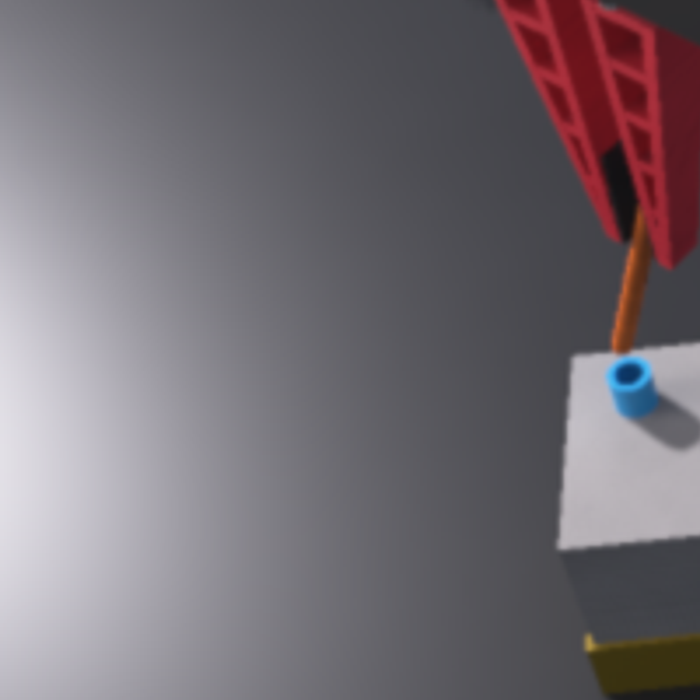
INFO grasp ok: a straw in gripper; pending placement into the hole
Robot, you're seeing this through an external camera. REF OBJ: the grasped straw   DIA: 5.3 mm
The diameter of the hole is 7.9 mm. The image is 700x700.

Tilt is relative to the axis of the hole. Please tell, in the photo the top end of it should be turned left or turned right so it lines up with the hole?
left
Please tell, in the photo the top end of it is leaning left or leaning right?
right
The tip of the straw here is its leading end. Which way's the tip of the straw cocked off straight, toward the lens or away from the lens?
Away
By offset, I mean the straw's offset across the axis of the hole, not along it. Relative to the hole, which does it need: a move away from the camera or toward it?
toward
